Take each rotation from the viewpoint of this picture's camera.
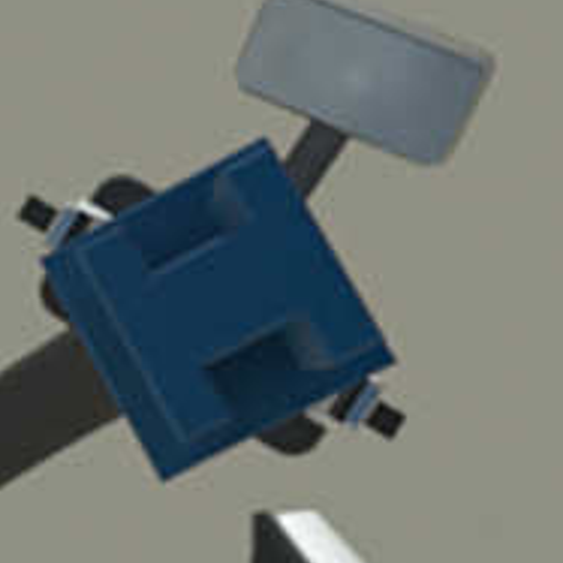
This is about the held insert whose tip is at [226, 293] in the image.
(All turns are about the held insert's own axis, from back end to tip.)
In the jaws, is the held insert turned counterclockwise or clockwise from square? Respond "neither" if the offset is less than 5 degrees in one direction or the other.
Clockwise
